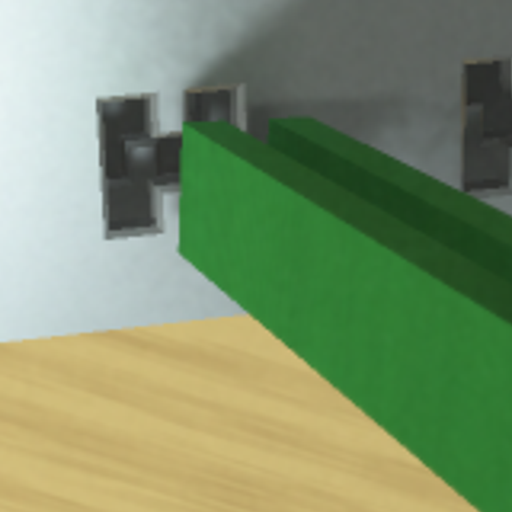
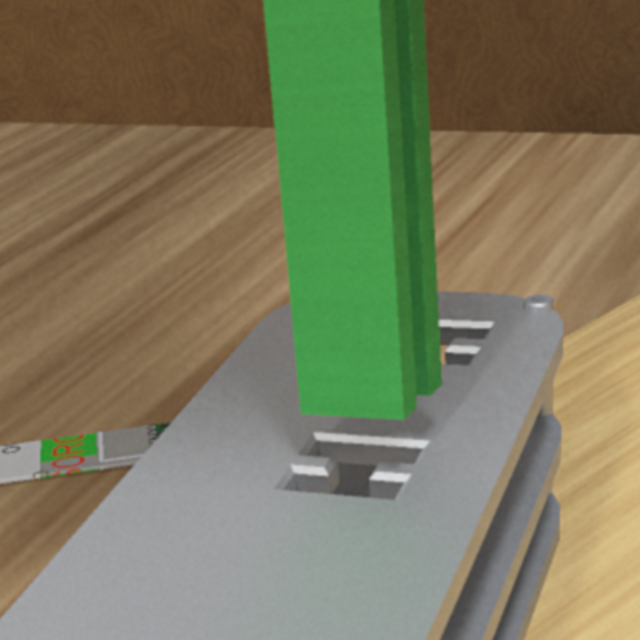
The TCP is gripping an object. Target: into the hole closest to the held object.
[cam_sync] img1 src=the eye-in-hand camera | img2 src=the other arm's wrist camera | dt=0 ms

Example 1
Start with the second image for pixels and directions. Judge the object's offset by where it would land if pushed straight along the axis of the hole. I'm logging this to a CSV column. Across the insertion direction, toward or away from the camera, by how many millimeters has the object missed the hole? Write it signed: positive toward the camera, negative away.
-5.5

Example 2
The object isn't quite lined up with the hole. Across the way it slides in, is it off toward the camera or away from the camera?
away

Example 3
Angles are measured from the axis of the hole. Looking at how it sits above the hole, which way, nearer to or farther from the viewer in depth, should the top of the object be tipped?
Toward the viewer

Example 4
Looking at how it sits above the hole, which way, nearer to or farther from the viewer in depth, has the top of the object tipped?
Away from the viewer

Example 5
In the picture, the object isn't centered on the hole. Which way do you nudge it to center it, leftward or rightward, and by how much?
Leftward, 3.1 mm
